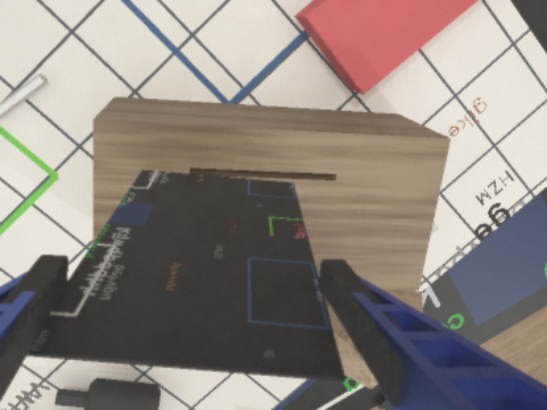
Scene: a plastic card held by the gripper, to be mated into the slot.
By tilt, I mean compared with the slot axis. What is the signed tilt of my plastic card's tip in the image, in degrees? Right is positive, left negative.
7°
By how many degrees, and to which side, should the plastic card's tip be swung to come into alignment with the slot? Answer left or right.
7 degrees, left
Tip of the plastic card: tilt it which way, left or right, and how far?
7° to the left
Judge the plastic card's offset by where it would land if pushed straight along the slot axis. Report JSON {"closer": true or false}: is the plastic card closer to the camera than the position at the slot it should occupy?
{"closer": true}
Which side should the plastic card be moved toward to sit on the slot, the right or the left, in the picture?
right
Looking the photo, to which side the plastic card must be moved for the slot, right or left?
Right
